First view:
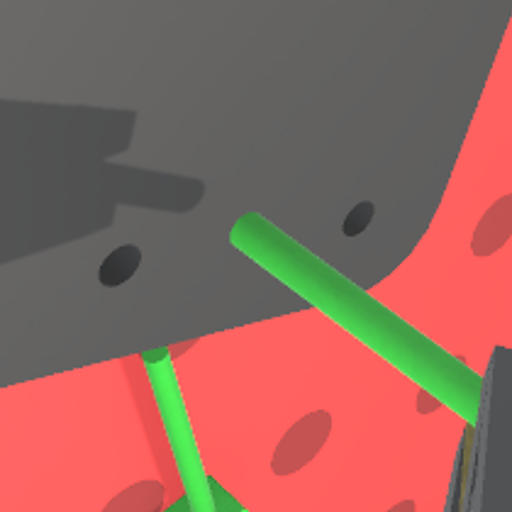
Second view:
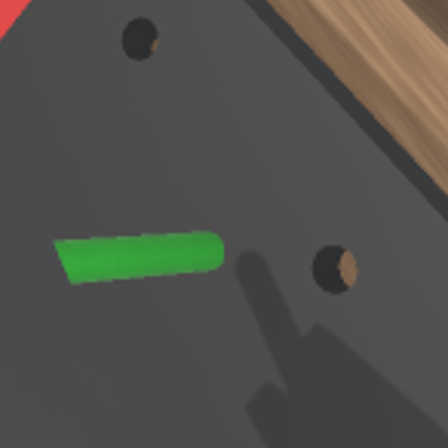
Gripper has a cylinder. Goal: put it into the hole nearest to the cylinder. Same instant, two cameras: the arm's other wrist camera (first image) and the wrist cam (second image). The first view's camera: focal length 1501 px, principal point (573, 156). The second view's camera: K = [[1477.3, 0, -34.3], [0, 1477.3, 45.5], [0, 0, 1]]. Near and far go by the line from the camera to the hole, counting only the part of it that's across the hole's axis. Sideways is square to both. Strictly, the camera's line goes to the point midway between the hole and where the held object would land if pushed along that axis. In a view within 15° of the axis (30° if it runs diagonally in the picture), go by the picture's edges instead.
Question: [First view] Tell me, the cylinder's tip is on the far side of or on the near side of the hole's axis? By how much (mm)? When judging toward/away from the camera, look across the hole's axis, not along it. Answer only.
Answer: 3 mm to the far side
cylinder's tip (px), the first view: (246, 229)
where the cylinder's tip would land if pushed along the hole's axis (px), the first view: (205, 196)
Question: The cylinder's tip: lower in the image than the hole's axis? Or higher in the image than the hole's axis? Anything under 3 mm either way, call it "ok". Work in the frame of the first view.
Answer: higher
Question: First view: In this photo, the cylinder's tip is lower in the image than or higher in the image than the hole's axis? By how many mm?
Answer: 11 mm higher
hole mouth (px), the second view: (334, 269)
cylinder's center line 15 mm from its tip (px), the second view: (123, 257)
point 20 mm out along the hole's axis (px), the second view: (234, 275)
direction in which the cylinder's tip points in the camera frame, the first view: [-0.75, -0.46, 0.47]
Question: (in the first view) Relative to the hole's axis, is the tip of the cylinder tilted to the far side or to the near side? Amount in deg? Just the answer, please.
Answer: 1 deg to the far side
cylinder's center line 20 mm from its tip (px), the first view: (380, 329)
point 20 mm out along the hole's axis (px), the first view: (245, 375)
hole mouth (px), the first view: (120, 265)
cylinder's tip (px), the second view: (208, 251)
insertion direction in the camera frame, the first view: [-0.74, -0.49, 0.46]
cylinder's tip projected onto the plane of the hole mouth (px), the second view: (240, 250)
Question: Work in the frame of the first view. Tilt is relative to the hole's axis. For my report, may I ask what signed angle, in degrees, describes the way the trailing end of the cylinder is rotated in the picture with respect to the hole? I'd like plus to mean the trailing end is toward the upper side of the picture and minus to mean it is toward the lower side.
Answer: +2°
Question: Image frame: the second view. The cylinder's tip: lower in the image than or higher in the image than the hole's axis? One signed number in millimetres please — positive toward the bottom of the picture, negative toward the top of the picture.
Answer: -3
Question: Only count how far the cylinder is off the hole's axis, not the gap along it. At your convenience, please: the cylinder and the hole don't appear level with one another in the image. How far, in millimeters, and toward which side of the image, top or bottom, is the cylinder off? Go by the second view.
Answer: Toward the top, 3 mm
